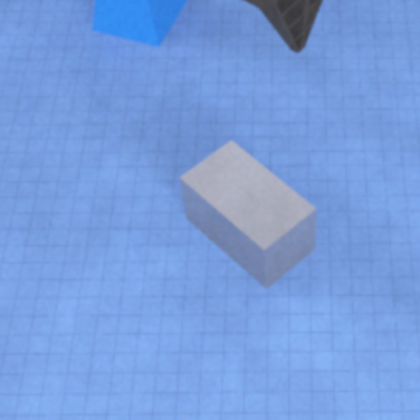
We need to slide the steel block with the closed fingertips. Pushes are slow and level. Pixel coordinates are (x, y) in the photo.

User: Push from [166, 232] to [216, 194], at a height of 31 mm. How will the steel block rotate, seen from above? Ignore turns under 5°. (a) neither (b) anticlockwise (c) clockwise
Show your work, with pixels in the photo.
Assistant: In the photo, it goes mostly right.
The center of mass is at [248, 213]. Projected to the push's height, it's at [248, 207].
The push's line passes above the center of mass.
Pushing right, above the center of mass, turns it clockwise.
Answer: c
